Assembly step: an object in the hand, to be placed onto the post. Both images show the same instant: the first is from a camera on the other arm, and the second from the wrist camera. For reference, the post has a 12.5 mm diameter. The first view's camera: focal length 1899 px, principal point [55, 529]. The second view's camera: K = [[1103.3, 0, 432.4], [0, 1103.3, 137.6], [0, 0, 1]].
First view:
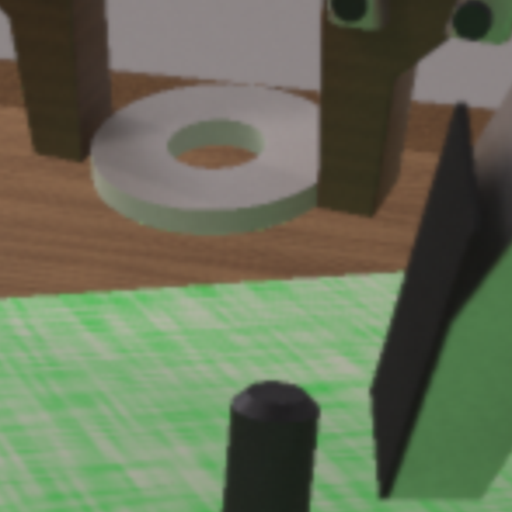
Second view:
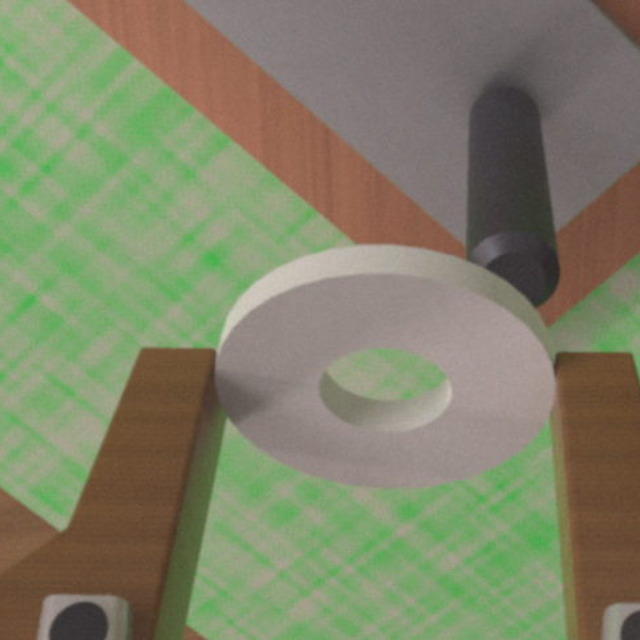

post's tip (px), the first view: [276, 392]
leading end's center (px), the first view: [216, 169]
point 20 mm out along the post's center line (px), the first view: [289, 256]
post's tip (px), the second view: [513, 281]
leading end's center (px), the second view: [387, 360]
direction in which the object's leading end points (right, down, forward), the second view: [0.02, -0.63, 0.77]
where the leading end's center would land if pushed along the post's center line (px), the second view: [403, 232]
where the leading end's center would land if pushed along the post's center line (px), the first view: [202, 357]

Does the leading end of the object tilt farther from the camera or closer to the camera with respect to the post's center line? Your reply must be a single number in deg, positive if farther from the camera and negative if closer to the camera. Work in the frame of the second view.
-16

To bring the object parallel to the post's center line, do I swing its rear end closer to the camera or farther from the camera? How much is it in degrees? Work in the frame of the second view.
closer, 16°

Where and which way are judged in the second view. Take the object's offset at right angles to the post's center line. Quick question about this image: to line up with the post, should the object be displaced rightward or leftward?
It should be displaced rightward.

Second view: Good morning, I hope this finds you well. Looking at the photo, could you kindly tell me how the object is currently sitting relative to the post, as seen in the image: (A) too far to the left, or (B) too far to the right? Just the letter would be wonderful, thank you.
A

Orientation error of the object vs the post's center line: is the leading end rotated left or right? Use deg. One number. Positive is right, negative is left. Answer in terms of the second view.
-1

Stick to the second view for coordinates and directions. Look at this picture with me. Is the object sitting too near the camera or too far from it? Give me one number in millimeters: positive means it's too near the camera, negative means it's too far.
+6.6 mm

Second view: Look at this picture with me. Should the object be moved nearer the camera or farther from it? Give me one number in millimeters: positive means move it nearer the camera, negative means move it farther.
-6.6 mm

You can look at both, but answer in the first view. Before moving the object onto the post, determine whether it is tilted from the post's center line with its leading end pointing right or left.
right

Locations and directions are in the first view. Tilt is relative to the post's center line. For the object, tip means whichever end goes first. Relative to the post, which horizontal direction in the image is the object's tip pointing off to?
Right
